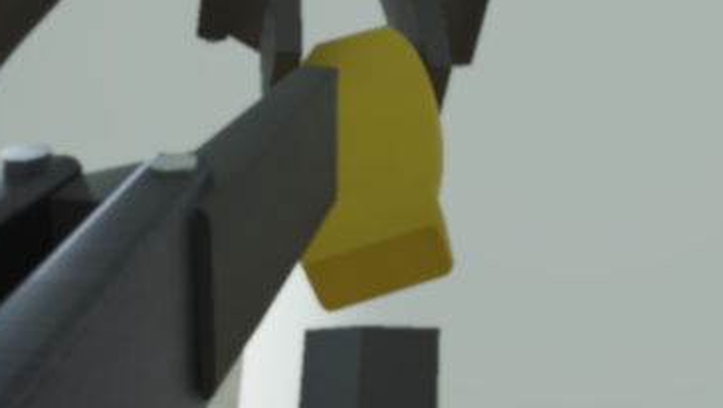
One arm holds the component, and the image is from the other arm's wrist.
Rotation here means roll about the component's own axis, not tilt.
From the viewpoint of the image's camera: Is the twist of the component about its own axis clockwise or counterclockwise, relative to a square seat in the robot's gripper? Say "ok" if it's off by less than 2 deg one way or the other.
counterclockwise
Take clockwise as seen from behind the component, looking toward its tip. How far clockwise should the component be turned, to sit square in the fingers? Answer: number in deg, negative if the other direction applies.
-26
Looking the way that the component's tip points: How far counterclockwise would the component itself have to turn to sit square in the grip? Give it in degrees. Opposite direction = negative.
26
